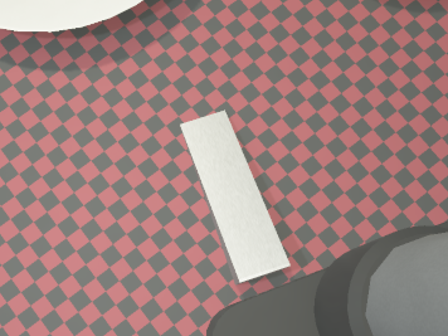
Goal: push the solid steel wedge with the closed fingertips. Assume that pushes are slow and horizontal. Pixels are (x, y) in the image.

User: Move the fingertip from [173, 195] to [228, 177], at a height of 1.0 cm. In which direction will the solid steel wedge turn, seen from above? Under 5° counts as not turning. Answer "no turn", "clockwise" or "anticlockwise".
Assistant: clockwise
